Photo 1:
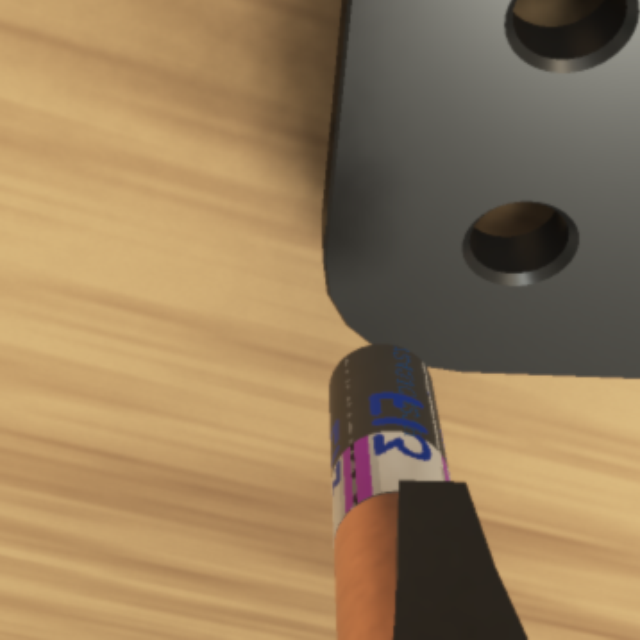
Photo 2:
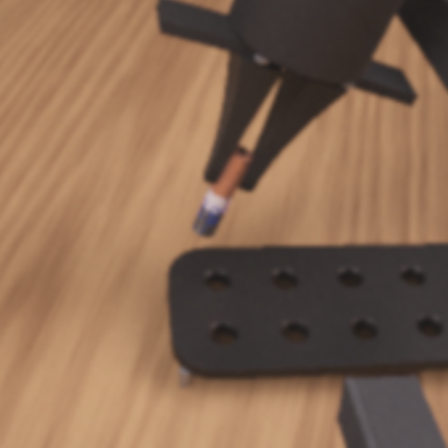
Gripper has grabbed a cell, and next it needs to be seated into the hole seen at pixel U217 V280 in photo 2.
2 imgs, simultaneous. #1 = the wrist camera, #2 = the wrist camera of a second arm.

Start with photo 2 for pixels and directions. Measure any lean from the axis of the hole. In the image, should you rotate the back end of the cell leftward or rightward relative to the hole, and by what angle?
Leftward, 18°

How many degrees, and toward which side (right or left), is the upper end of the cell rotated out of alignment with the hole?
18° to the right

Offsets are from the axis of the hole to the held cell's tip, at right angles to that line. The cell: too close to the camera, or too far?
Too far

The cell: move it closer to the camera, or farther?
Closer

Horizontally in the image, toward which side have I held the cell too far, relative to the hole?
The left.

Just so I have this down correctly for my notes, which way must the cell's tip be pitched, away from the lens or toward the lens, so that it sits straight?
Away

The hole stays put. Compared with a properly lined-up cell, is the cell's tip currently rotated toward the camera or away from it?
The tip is rotated 4° toward the camera.

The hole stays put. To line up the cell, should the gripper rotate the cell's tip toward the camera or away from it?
Rotate the tip 4° away from the camera.
